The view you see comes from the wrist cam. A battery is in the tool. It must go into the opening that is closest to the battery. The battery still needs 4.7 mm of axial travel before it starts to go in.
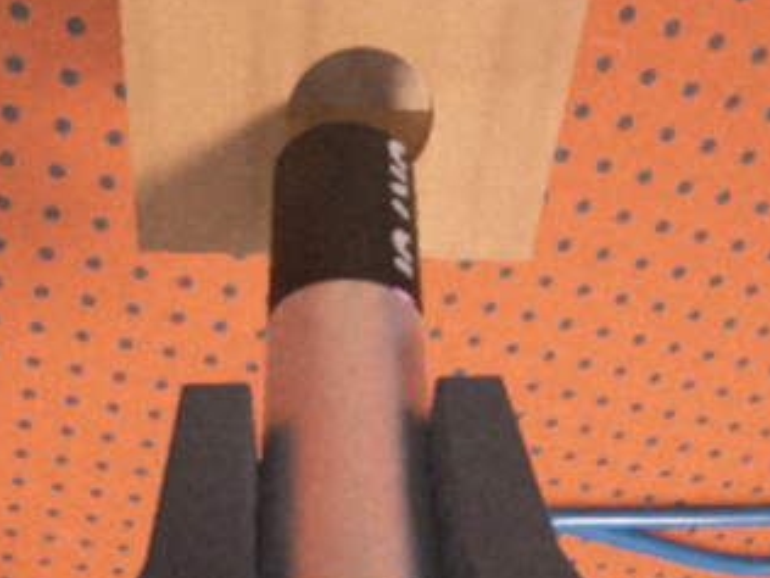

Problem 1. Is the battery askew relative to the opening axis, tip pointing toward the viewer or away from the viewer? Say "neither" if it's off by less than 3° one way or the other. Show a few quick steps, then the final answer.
Tip at (343, 177)
30 mm back along its center line: (346, 418)
If it were straight, that would be at (374, 361)
The difference has a component of 56.7 px away from the viewer
At about 9.31 px/mm, that's 56.7 / 9.31 = 6.1 mm
Its back end leans asin(6.1 / 30) = 12° that way, so its tip points toward the viewer
=> toward

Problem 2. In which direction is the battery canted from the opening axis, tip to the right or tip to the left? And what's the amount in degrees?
right, 6°

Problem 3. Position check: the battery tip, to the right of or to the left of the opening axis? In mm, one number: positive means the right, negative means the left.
-2.6

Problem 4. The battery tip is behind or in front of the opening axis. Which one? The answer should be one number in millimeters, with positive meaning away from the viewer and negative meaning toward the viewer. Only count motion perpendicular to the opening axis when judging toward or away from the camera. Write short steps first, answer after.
Tip at (343, 177), opening at (359, 121)
Gap along the axis ≈ 4.7 mm
Pushed straight in, it lands at (340, 155)
Its miss has a component of 29.7 px away from the viewer
Scale that way ≈ 9.12 px/mm
Offset = 29.7 / 9.12 = 3.3 mm
=> 3.3
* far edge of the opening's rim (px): (371, 187)
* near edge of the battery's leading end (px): (330, 119)
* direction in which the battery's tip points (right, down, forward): [-0.02, -0.84, 0.55]
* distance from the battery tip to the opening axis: 4.2 mm
